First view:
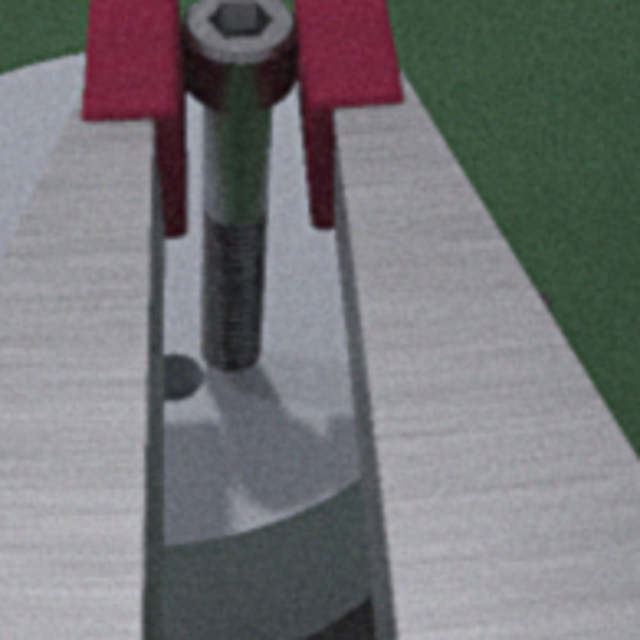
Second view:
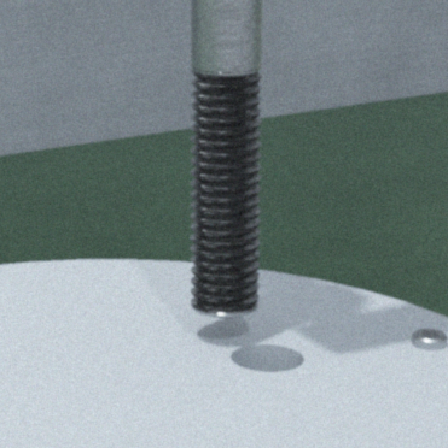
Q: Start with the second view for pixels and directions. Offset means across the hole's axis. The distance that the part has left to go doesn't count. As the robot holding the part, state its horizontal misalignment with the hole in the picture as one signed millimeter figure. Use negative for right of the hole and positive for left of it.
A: +5 mm
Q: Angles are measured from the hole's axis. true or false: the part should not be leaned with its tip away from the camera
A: false
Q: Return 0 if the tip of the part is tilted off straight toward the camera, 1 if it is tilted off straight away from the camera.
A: 0
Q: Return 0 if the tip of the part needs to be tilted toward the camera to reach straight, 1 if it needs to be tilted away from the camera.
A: 1
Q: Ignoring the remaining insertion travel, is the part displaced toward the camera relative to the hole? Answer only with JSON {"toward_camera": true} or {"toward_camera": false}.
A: {"toward_camera": false}
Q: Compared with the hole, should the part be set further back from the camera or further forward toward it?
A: Further forward
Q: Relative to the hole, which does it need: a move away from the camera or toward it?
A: toward
